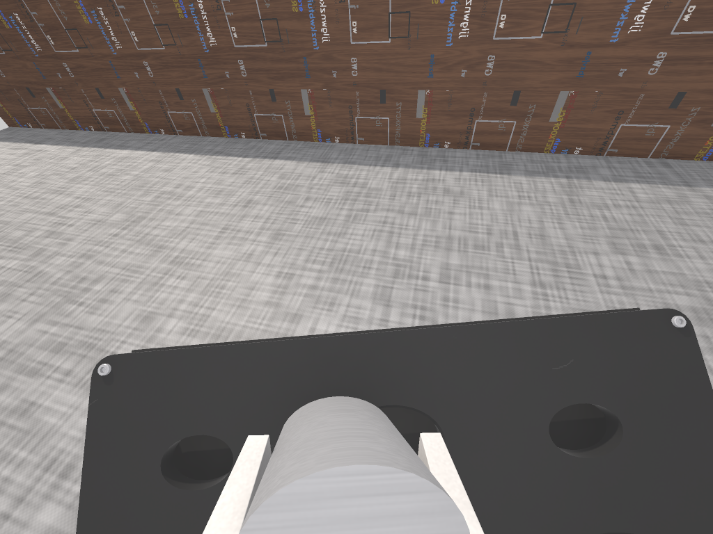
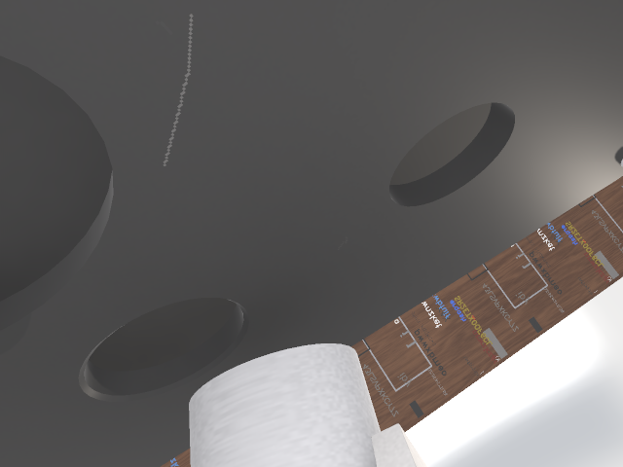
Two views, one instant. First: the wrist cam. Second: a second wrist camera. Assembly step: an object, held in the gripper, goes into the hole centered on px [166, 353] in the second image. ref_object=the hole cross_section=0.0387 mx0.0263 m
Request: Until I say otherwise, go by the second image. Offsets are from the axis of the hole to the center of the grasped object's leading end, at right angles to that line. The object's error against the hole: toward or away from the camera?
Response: Toward
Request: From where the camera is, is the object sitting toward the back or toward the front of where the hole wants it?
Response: front
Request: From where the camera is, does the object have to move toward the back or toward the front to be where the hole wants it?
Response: back
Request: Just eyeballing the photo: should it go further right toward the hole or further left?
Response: It should go further left.
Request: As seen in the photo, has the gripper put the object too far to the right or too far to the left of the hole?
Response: It has put it too far to the right.
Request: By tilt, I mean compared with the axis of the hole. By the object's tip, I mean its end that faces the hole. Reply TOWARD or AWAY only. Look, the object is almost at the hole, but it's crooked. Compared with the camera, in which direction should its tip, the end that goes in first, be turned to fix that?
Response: AWAY
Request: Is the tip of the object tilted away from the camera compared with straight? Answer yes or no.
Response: no
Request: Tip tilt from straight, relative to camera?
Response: 5° toward the camera.
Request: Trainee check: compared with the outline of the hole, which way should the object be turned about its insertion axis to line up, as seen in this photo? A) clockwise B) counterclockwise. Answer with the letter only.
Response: B
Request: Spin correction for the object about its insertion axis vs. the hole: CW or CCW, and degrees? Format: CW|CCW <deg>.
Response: CCW 4
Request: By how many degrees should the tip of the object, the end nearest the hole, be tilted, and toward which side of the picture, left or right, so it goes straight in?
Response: 6° to the left
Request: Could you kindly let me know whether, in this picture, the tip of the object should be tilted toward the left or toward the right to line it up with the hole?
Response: The tip should be tilted toward the left.
